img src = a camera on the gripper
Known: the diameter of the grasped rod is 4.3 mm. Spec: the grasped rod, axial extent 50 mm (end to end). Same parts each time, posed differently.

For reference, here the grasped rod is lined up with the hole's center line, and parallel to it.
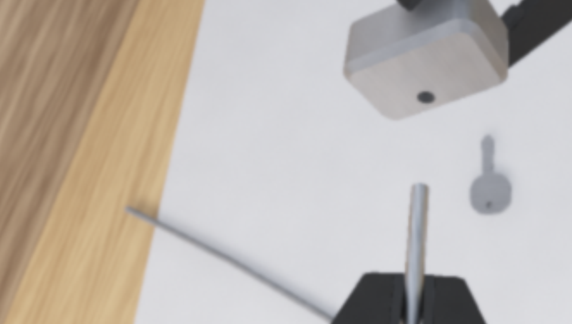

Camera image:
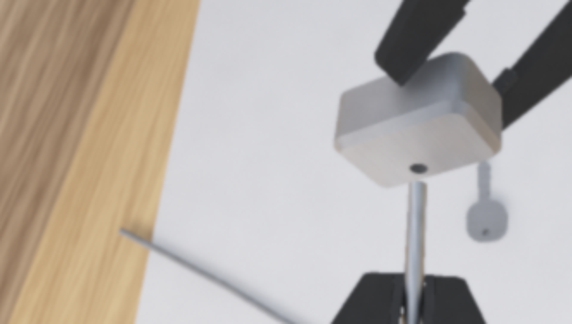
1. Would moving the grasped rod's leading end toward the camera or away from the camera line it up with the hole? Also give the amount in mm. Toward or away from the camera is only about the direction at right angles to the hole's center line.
9 mm away
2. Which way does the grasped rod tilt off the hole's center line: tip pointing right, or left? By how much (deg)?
1 degree left
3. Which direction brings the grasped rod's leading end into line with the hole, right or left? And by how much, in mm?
0 mm
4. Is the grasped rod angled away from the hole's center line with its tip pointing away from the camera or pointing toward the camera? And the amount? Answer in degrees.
2 degrees toward

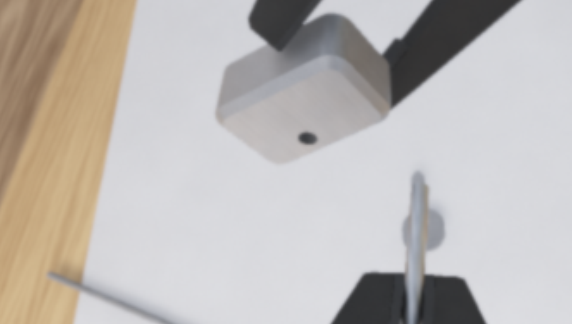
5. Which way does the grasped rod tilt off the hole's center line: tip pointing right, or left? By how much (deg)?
5 degrees right
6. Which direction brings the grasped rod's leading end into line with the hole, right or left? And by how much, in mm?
26 mm left
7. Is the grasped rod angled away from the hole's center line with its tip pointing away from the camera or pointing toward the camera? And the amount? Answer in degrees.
4 degrees toward

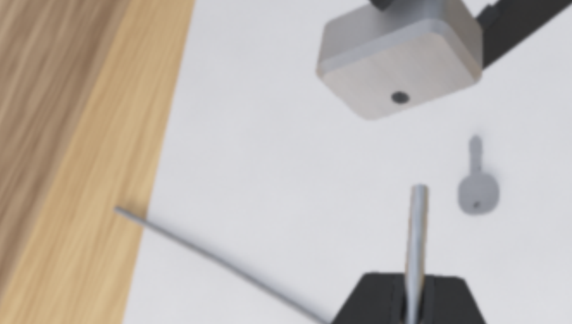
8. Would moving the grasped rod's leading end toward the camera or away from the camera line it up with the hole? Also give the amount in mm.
0 mm
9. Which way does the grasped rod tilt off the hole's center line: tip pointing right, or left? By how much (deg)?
0 degrees
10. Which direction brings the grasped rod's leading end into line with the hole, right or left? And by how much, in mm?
6 mm left
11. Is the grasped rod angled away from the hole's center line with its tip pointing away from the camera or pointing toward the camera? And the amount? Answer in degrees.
1 degree away

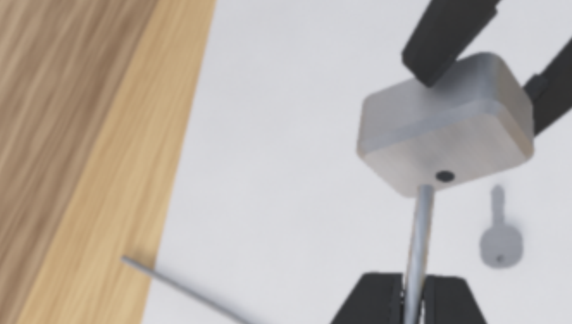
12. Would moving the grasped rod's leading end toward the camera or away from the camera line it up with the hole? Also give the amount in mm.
0 mm
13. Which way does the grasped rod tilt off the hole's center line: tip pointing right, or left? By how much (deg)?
3 degrees right
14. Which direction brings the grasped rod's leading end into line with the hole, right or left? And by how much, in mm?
4 mm right
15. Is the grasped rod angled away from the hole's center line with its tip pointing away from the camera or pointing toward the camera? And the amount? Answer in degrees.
1 degree toward

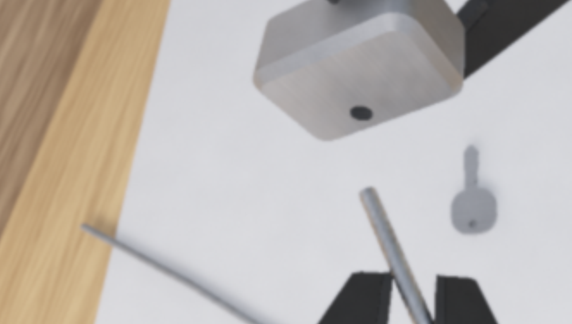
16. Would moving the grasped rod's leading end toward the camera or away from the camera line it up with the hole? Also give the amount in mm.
22 mm toward
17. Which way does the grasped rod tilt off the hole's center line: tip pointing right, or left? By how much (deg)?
25 degrees left
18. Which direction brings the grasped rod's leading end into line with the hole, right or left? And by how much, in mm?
3 mm left

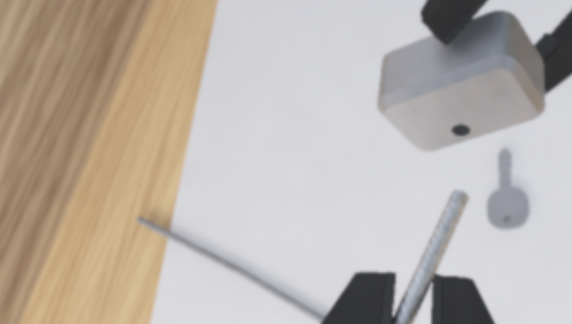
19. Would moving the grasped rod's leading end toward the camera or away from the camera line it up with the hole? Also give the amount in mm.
1 mm away
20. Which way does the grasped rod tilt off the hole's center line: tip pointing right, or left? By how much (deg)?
19 degrees right
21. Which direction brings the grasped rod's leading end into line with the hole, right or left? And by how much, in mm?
0 mm
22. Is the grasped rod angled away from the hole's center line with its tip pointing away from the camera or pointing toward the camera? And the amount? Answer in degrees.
2 degrees away
